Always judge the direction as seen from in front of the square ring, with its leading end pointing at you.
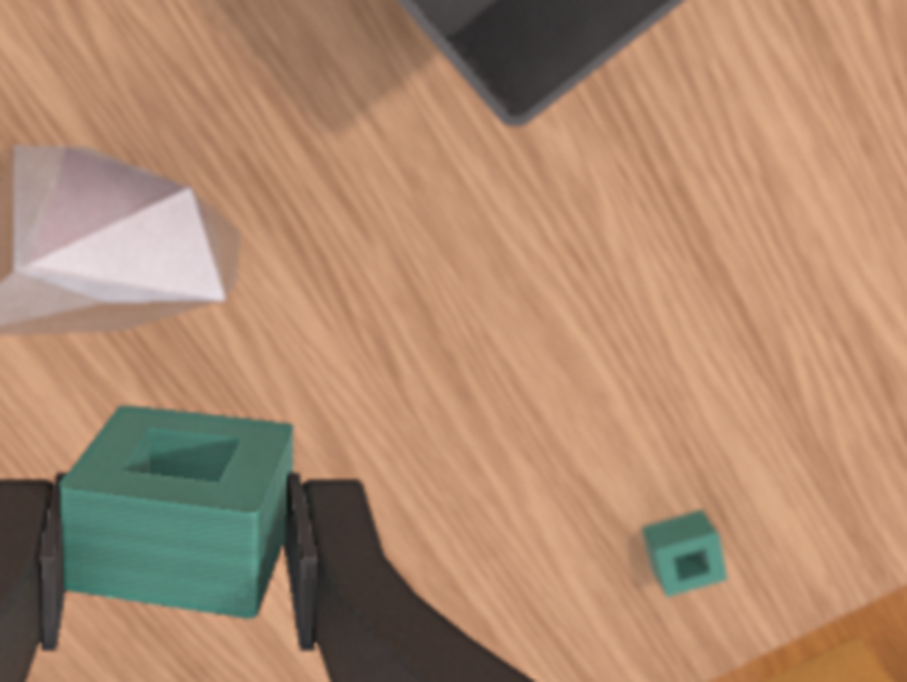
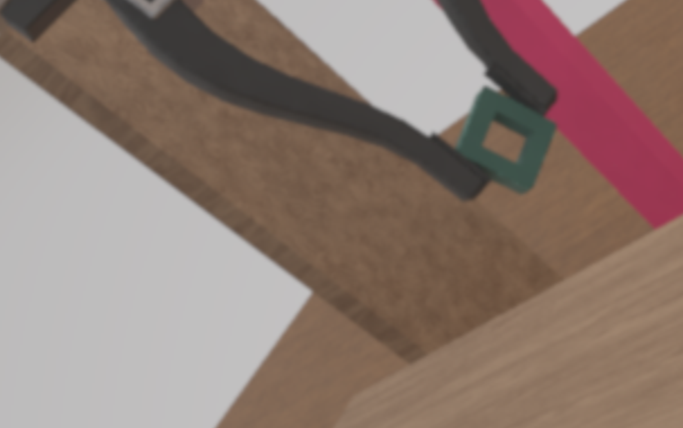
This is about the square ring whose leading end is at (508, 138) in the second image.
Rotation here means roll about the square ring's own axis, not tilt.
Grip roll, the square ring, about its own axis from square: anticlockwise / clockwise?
Anticlockwise
